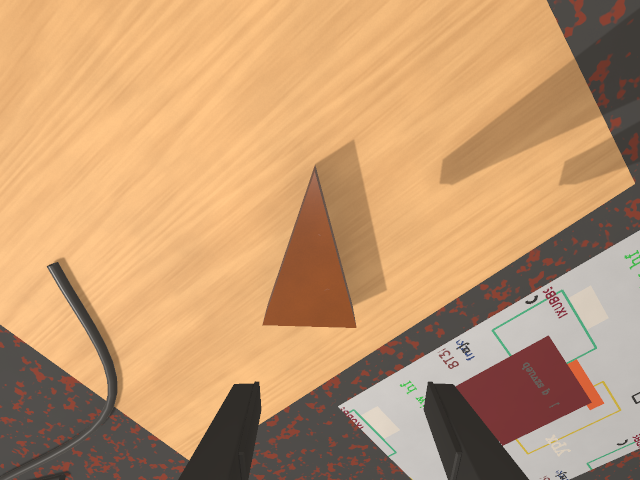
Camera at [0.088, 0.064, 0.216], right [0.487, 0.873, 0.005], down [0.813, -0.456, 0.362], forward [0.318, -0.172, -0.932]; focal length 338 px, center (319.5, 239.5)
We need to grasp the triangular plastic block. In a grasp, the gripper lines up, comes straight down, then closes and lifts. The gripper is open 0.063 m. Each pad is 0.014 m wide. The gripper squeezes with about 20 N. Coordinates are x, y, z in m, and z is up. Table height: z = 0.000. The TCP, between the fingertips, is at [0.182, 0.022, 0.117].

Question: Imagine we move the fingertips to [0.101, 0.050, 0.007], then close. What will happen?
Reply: The fingers miss it, and close on air.
